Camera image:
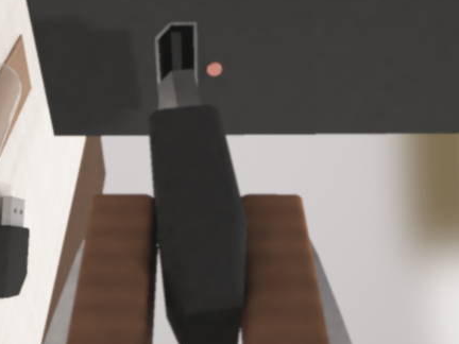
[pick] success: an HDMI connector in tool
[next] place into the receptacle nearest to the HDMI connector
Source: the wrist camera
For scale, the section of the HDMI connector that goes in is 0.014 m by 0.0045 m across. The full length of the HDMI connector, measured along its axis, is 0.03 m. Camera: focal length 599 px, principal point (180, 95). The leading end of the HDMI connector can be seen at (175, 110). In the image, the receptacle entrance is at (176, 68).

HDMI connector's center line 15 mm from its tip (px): (191, 203)
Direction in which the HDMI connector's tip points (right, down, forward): [-0.12, -0.68, 0.73]
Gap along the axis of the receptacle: 9.6 mm
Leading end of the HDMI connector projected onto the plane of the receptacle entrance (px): (177, 68)
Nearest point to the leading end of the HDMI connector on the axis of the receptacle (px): (175, 111)
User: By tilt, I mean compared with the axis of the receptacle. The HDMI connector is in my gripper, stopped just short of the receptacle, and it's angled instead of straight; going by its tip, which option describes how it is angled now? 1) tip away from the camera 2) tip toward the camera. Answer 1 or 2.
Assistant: 2
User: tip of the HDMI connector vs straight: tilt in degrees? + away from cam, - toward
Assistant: -5°
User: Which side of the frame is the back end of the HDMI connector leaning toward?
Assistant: Right
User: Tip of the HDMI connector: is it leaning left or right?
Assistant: Left.
